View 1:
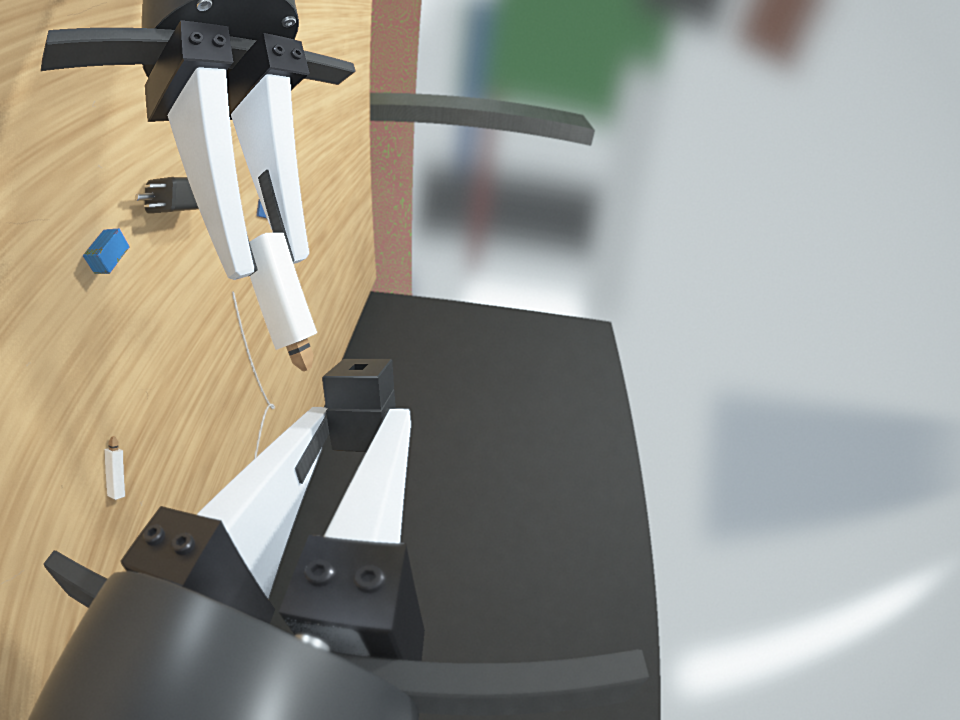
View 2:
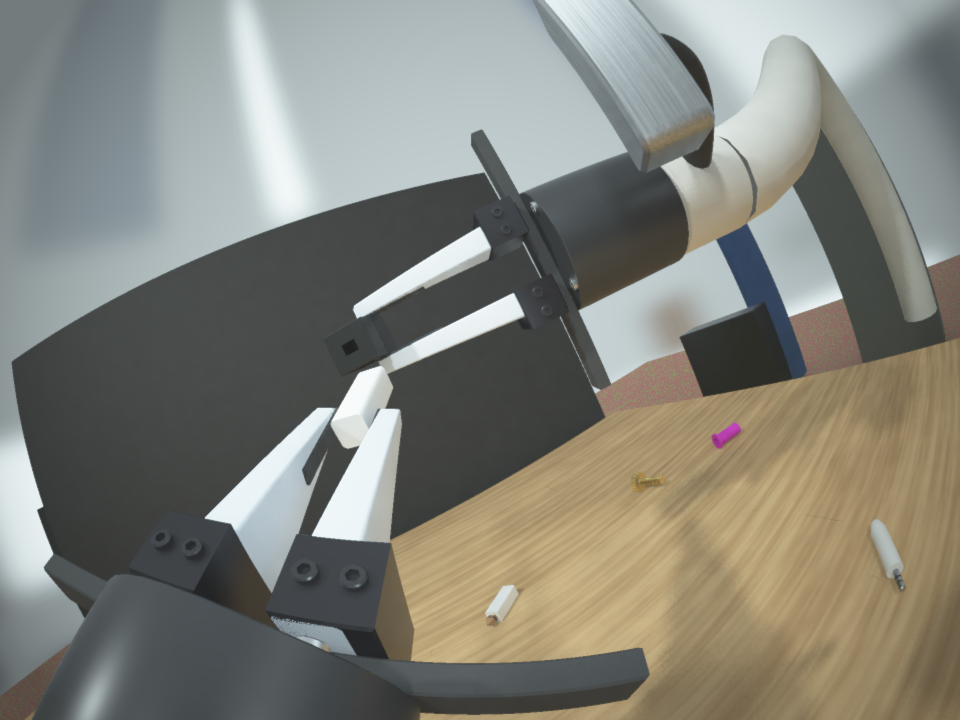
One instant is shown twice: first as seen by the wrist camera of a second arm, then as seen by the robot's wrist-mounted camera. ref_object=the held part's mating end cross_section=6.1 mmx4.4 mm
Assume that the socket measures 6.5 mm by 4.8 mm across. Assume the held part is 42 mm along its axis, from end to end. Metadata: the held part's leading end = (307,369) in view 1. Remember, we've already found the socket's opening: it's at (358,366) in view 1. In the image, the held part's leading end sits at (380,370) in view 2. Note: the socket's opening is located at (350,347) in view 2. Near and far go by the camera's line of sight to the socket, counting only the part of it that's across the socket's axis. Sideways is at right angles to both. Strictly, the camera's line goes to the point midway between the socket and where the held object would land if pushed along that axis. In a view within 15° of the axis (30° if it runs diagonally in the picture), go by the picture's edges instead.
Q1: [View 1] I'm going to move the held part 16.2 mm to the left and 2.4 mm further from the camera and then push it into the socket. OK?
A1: Not yet. That move goes the wrong way. Tilt the held part's back end 15.9 degrees to the right and 7.7 degrees nearer to the camera, pivoting on its tip. Roll it 9.0 degrees anticlockwise, as seen from its back end. Move the held part 16.2 mm to the right and 2.4 mm further from the camera. Then push it straight in.

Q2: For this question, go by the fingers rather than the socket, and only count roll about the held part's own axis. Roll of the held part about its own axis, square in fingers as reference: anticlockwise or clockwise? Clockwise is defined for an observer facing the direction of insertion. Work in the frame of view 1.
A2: Anticlockwise

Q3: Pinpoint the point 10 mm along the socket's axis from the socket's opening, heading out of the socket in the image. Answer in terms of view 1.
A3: (356,335)

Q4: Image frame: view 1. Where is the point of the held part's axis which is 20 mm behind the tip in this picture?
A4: (284,308)

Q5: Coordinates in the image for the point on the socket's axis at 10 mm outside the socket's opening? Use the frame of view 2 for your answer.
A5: (339,350)

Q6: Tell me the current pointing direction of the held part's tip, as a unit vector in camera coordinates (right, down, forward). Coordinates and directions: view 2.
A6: [-0.01, -0.41, 0.91]

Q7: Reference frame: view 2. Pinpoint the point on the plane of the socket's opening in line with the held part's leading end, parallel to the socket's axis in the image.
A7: (382,370)

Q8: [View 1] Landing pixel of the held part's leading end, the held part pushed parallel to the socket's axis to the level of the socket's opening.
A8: (308,374)
